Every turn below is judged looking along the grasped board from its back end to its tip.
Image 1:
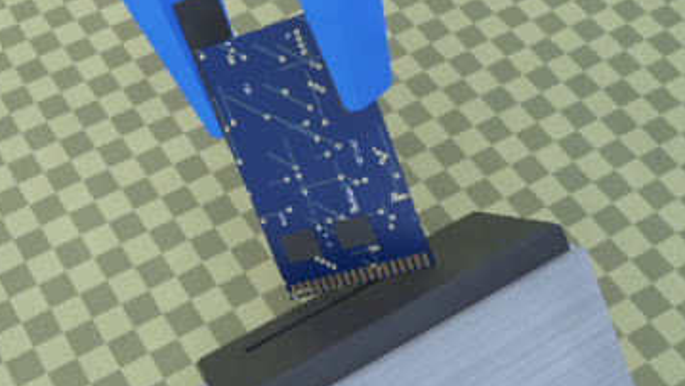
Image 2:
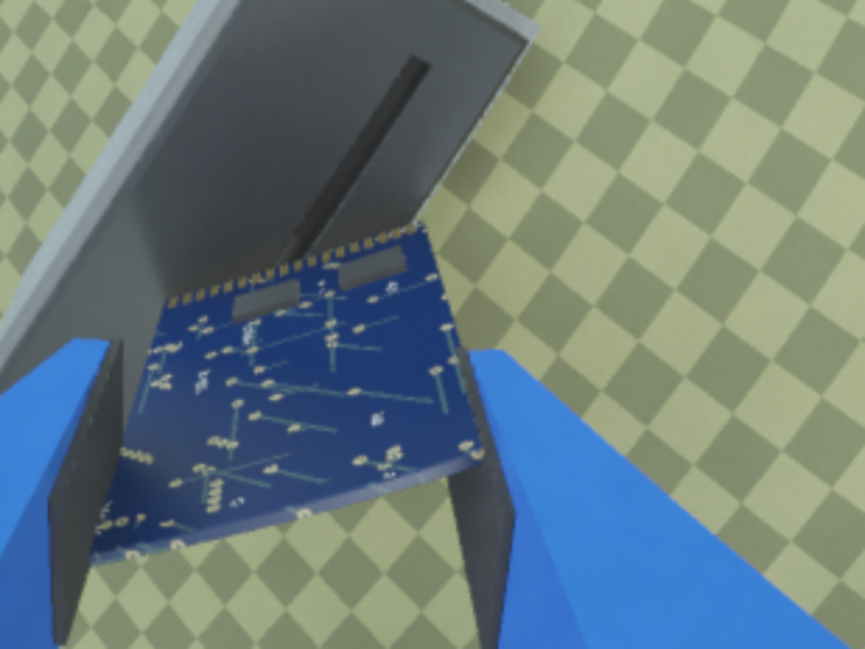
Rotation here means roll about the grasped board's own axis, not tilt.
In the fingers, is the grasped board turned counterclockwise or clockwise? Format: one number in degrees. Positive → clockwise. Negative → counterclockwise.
-20
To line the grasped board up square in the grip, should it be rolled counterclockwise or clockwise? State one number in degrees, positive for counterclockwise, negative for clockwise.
-20
